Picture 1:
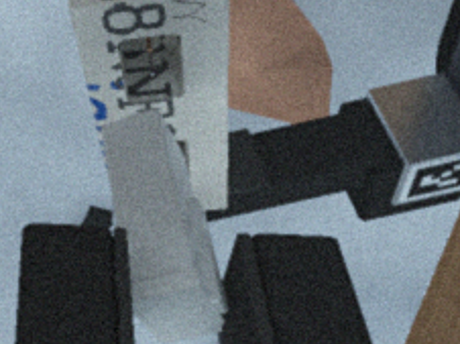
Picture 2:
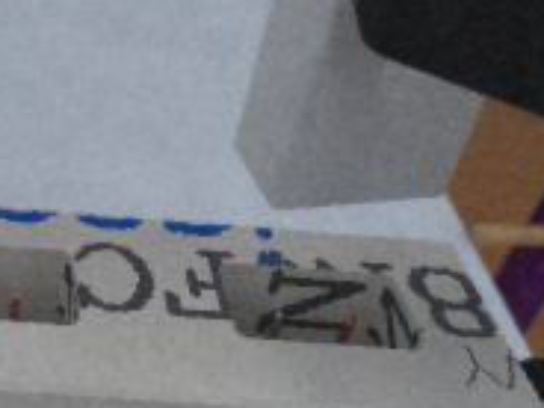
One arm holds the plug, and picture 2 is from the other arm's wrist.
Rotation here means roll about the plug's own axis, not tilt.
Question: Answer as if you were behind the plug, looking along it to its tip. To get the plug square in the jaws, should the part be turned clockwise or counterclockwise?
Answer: Clockwise
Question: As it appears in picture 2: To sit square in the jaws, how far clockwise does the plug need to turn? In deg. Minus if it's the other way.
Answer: 24.5
